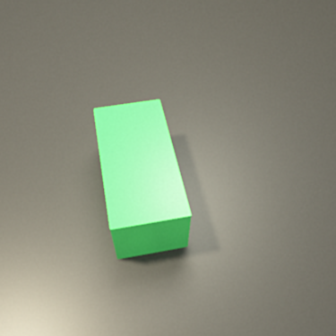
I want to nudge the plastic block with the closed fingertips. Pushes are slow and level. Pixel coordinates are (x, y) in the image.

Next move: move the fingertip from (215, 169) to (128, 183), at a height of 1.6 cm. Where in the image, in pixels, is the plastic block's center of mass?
(139, 175)

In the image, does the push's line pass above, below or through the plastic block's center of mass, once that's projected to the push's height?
Through it

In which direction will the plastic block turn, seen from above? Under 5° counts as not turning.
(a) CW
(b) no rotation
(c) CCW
b
